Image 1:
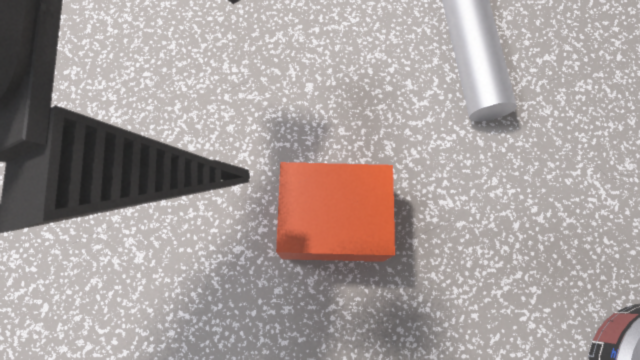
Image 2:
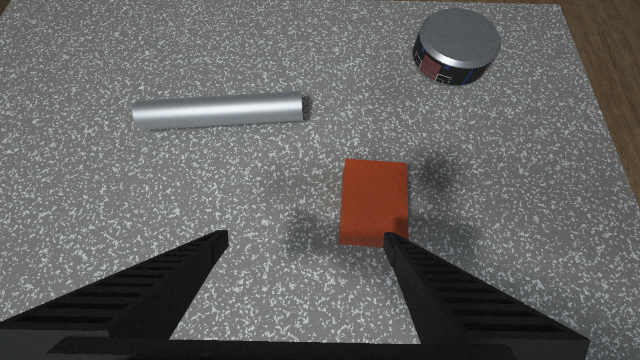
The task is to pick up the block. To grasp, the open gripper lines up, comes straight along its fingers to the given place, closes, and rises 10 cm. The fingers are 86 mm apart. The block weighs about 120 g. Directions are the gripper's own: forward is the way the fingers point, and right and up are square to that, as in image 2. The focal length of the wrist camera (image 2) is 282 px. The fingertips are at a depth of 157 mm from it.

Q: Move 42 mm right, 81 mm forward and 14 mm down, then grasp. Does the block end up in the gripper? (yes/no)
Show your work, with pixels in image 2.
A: Open fingertips: (311, 212) and (413, 214)
Their height above the table: 22 mm
Way in: clear.
The fingers overlap it by 28 mm from their tips.
Width at the pads: 52 mm
Once gripped, the pads press on it about 5° from head-on.
Weight: about 120 g
Center of mass: (370, 204)
The pads can hold that.
Answer: yes
